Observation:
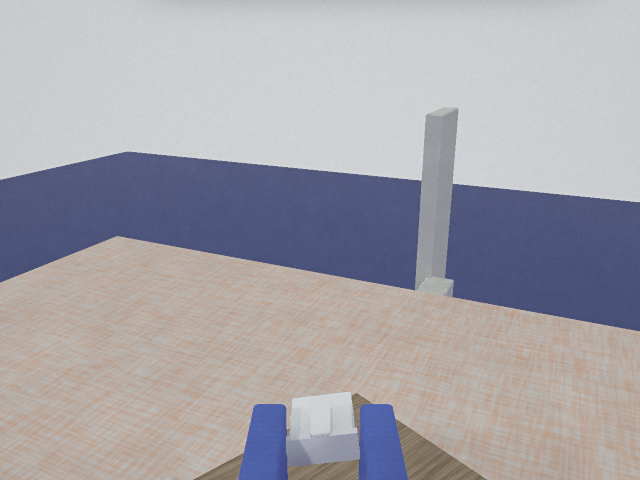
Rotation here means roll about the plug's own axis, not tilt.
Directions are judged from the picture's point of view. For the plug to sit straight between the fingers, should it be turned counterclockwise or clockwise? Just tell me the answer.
clockwise
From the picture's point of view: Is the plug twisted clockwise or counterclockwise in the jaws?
counterclockwise
